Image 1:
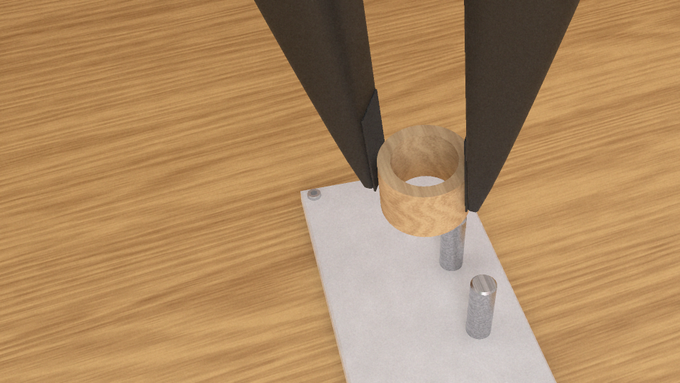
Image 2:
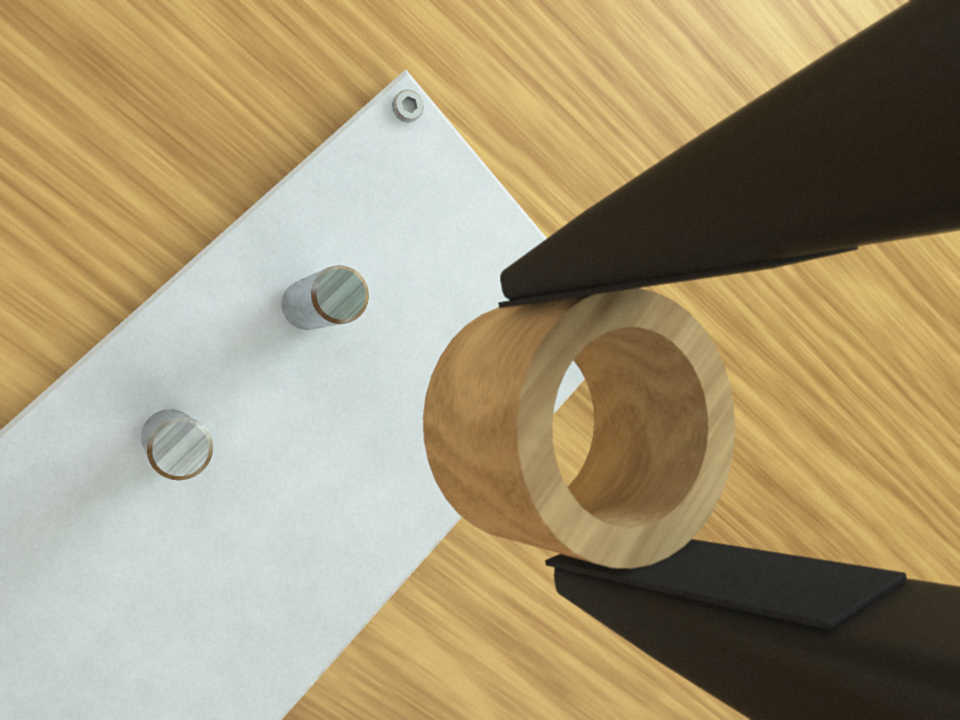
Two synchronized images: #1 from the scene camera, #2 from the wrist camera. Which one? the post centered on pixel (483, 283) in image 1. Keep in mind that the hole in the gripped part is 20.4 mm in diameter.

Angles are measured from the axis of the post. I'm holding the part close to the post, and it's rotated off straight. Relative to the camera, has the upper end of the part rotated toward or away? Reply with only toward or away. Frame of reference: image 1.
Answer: toward
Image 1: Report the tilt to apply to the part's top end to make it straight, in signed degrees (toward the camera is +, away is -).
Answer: -8°
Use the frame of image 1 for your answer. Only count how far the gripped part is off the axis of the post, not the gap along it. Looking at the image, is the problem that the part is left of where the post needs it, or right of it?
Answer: It's left of it.
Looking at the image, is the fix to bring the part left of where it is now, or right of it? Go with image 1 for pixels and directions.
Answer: The fix is to bring it right.
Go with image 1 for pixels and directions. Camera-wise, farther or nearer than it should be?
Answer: Nearer
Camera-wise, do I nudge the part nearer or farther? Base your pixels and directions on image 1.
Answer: farther
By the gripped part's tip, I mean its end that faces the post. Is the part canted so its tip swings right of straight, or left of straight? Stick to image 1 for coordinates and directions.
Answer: Right
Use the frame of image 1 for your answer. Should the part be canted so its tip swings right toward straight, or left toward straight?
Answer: Left
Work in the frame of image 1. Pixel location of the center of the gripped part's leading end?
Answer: (425, 200)
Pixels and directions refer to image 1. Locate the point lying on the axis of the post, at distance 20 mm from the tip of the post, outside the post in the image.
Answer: (488, 245)
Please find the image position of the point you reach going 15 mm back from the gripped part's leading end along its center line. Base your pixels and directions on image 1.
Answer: (424, 170)
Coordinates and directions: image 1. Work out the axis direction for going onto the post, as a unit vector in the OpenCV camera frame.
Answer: [0.05, 0.72, 0.69]
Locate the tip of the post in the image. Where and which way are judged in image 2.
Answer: (341, 294)
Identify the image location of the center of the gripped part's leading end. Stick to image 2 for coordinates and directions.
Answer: (526, 421)
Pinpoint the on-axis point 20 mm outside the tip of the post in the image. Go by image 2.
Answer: (375, 283)
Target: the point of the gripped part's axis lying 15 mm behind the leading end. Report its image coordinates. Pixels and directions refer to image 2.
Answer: (604, 425)
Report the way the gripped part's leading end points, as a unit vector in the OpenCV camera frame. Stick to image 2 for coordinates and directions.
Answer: [-0.51, 0.03, 0.86]
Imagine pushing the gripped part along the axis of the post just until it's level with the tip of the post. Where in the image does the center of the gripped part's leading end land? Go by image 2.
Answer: (414, 406)
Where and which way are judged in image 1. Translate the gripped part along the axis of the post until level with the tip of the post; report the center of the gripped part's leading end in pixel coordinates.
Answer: (421, 286)
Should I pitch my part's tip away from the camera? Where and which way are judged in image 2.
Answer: Yes.
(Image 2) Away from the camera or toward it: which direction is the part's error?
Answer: Away from the camera.
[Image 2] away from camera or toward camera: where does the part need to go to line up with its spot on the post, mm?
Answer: toward camera, 11.4 mm
